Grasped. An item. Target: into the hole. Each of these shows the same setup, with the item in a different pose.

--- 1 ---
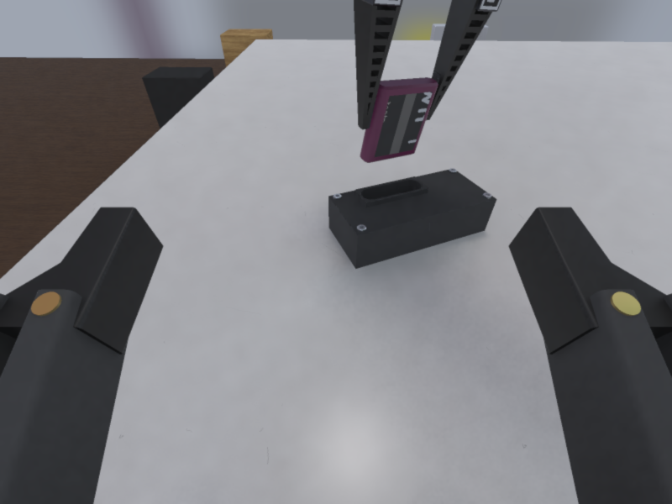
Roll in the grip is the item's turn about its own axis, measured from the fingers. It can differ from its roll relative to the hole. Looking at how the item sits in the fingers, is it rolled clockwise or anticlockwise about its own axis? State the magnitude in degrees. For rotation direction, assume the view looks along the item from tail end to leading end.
0°

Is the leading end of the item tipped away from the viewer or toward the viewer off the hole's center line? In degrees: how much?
Away, 3°

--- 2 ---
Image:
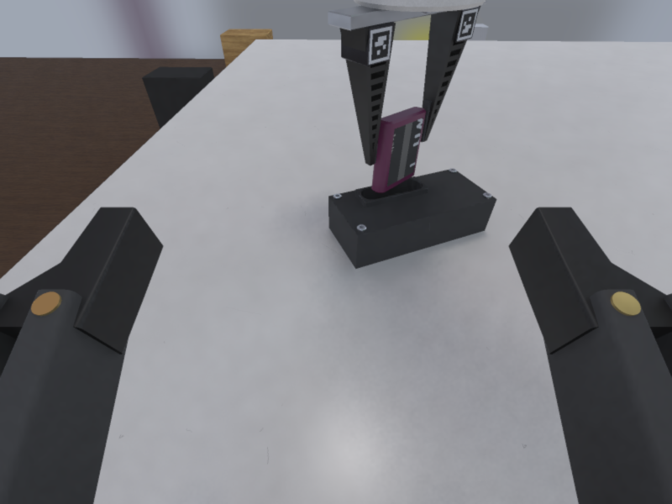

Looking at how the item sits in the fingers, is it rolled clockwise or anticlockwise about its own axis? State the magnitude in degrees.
Anticlockwise, 8°

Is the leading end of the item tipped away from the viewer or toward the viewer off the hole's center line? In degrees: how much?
Toward, 3°
